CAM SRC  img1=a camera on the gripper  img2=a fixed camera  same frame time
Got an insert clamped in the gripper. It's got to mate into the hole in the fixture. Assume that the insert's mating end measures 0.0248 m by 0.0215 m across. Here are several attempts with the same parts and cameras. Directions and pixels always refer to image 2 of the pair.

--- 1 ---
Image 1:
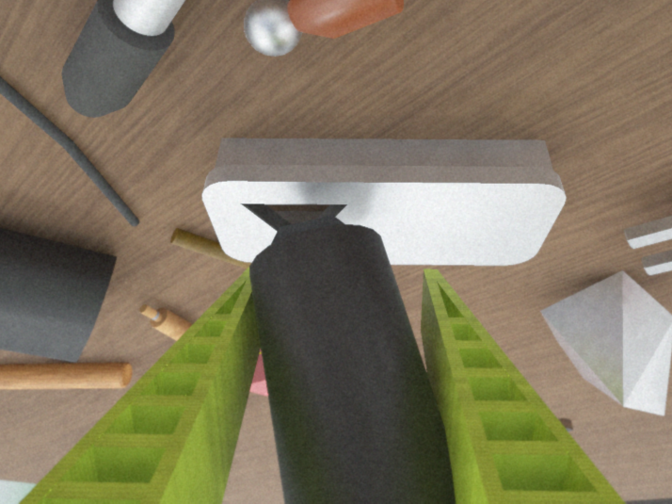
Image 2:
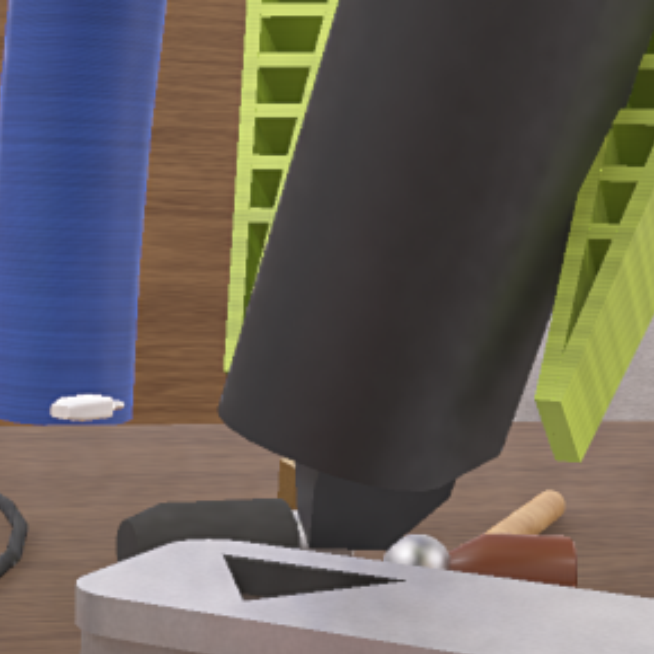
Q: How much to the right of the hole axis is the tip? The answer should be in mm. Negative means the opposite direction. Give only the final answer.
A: 5.2
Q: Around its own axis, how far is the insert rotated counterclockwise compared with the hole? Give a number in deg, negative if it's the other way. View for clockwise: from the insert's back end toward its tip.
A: 0
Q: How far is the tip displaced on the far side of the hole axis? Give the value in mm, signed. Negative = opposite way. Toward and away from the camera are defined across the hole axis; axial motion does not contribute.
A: 3.0
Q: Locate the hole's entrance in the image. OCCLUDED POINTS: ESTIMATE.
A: (291, 577)

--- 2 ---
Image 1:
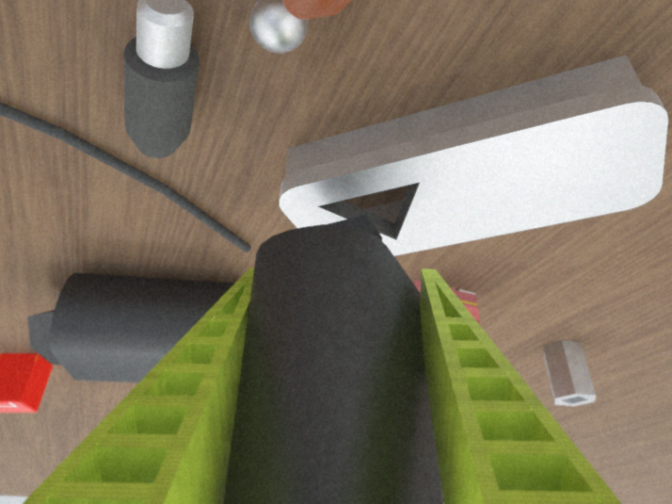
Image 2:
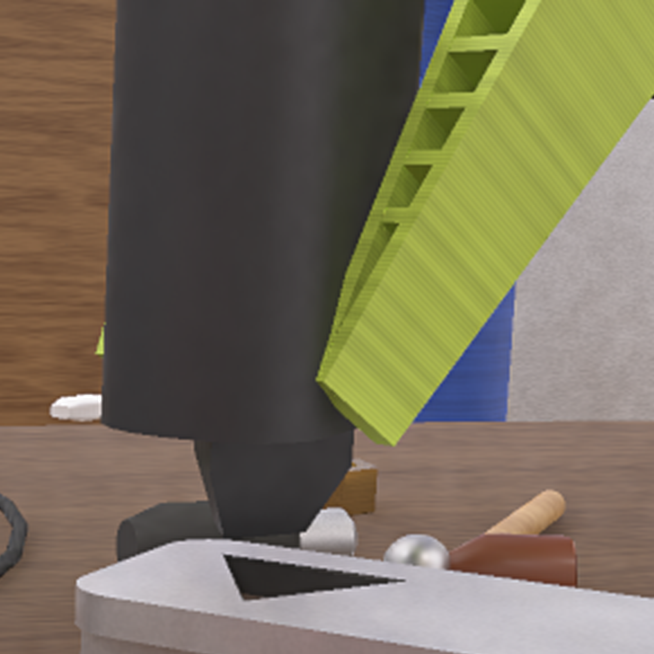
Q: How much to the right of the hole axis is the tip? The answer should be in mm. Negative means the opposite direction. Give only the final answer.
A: -6.5
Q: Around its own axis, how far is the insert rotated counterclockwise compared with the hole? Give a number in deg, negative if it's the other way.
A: 1
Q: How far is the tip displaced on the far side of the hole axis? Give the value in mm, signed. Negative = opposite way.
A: 5.5
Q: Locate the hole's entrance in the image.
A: (291, 577)

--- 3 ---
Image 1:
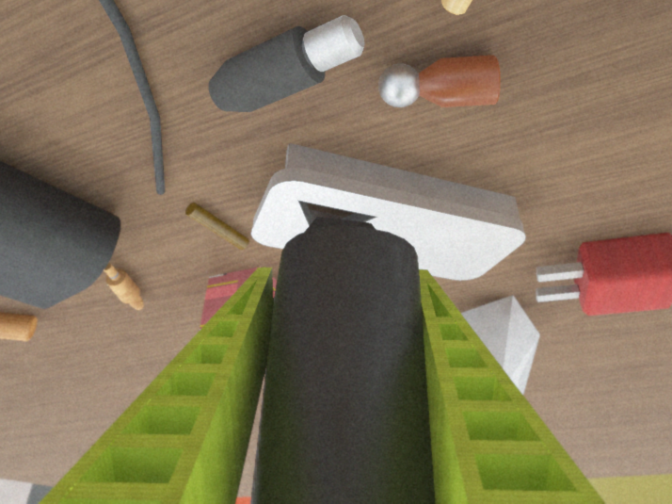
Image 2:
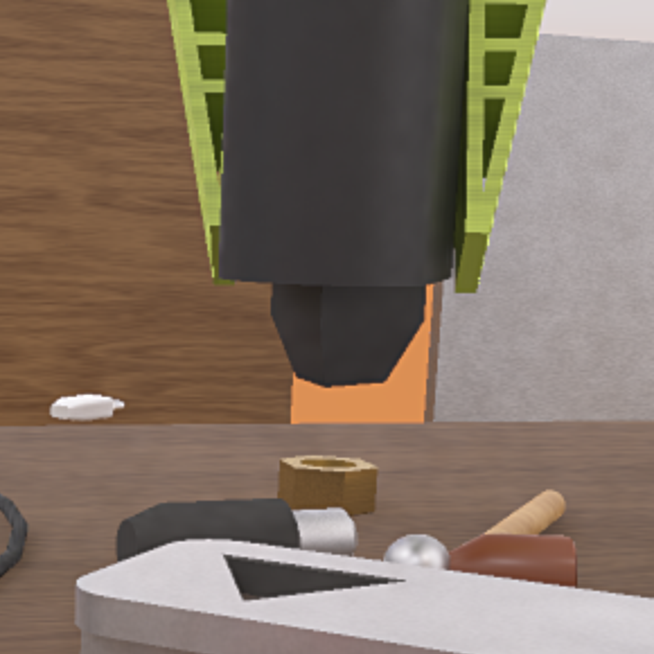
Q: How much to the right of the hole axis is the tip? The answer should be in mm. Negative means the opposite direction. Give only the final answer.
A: 4.8
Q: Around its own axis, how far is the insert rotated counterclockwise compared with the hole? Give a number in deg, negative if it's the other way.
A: 10
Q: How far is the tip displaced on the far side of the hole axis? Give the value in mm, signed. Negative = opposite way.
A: 34.6
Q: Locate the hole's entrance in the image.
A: (291, 577)

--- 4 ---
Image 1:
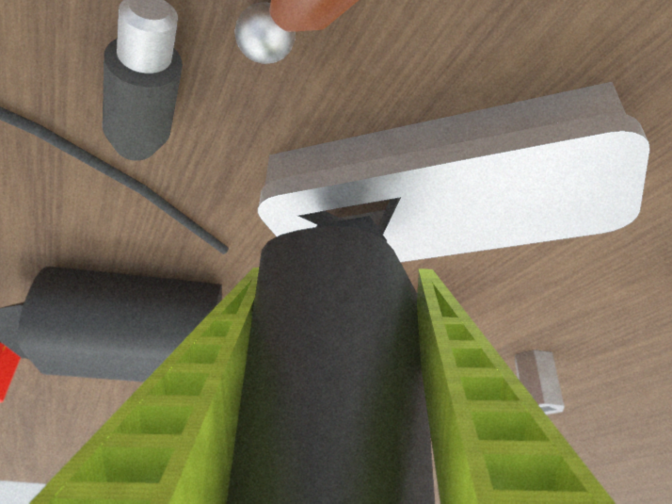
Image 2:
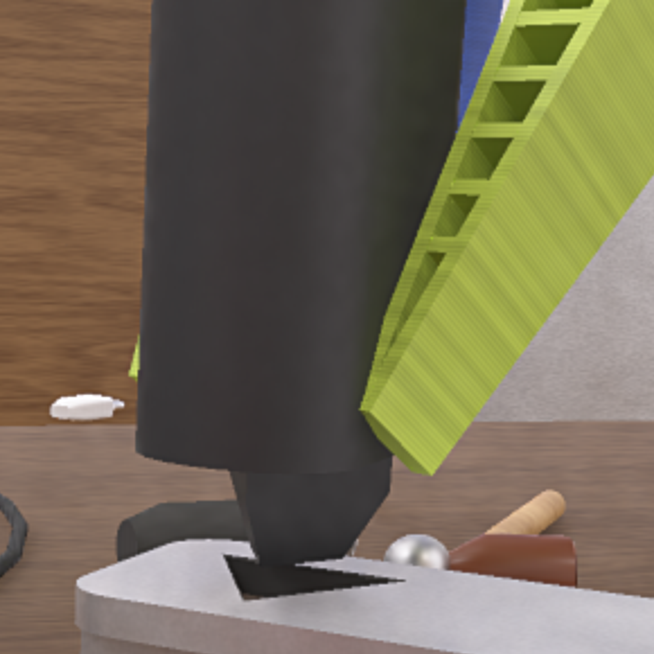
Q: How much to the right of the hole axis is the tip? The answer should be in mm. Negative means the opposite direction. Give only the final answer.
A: -1.1
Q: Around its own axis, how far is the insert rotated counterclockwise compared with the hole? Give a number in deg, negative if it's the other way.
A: -1
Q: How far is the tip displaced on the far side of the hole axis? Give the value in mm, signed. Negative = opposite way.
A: 2.4
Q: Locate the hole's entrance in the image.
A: (291, 577)
